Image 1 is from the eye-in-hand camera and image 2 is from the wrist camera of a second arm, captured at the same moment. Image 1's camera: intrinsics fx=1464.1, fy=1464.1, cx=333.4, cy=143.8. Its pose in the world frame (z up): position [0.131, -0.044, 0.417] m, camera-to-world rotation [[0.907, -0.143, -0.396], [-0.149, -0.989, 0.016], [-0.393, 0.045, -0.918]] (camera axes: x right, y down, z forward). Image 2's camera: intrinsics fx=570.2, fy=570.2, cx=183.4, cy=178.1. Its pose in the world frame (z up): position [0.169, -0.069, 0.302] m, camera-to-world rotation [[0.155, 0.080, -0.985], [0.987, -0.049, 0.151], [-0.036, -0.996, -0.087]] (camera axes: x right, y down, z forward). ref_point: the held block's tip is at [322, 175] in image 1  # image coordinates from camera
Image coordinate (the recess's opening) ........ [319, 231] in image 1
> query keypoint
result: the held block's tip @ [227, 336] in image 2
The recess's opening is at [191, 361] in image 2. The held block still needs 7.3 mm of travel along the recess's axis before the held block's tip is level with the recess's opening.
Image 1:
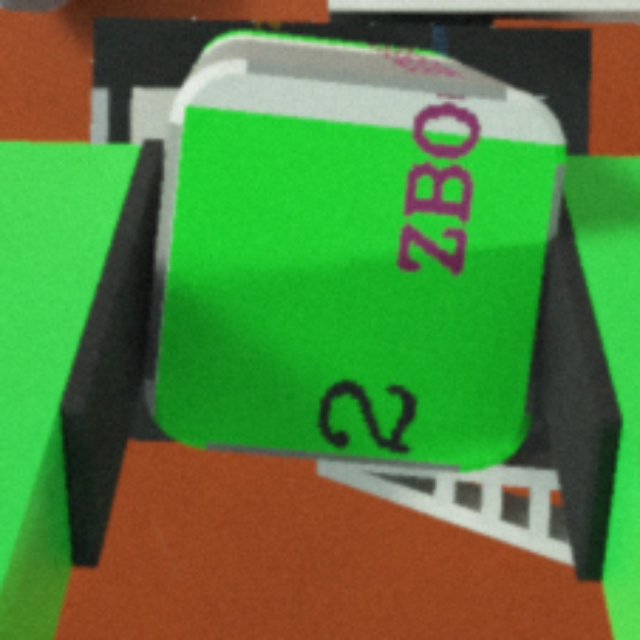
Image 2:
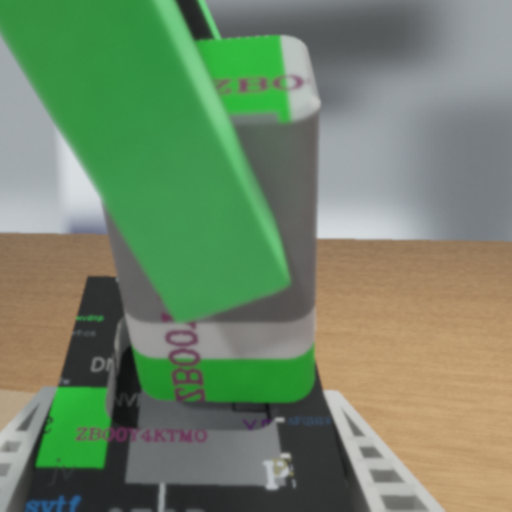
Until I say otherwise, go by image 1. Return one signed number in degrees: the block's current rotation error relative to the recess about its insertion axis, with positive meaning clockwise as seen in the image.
5
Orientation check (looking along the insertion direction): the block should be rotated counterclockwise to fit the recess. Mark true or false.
True
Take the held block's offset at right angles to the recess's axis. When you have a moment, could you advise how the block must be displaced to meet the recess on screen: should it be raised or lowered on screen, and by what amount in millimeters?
Lowered, 7.1 mm
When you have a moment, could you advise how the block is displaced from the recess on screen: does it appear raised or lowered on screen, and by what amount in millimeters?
Raised, 7.1 mm
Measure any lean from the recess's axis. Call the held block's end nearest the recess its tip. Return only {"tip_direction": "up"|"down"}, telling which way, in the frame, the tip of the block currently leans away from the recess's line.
{"tip_direction": "up"}
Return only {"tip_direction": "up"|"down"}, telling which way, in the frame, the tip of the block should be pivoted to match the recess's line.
{"tip_direction": "down"}
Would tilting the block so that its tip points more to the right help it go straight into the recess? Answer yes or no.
yes
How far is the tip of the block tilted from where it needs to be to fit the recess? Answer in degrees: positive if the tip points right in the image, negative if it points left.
-4°
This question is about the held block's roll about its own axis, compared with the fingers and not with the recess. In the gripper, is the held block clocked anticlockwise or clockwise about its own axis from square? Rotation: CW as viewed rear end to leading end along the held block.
clockwise
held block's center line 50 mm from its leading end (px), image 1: [350, 259]
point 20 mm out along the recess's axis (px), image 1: [315, 244]
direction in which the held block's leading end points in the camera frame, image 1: [-0.06, -0.12, 0.99]
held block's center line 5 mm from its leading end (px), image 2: [226, 317]
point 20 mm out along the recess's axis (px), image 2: [192, 283]
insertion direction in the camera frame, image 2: [0.00, 0.89, 0.46]
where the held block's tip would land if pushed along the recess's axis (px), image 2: [226, 363]
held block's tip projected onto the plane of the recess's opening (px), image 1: [323, 173]
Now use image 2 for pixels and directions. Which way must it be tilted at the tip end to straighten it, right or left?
left
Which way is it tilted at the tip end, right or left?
right
